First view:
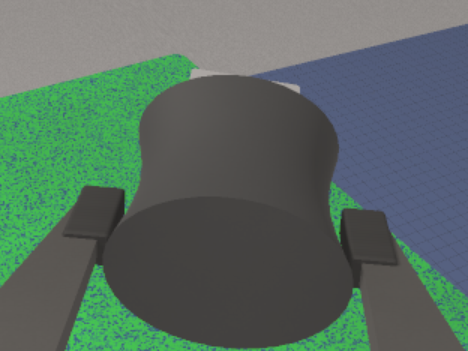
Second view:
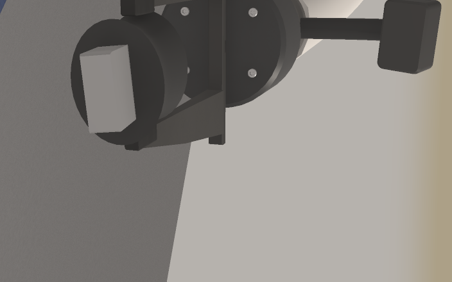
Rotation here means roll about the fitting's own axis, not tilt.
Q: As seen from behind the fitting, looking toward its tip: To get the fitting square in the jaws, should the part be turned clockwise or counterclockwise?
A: Counterclockwise

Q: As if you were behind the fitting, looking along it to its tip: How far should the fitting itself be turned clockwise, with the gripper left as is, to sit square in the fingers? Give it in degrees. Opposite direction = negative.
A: -5

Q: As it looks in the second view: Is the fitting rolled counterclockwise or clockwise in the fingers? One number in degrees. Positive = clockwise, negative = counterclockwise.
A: -5

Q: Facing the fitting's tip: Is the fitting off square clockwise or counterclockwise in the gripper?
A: Counterclockwise
